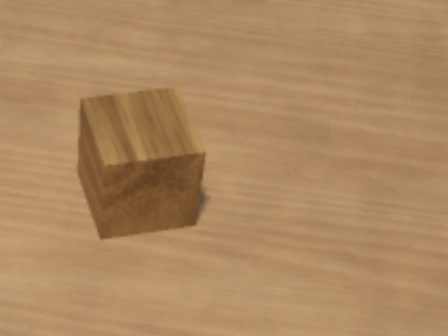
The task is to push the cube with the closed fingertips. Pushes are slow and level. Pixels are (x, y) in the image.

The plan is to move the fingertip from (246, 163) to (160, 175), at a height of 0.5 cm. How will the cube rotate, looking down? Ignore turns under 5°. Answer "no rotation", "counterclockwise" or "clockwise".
counterclockwise

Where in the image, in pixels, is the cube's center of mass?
(138, 163)

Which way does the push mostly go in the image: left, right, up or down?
left
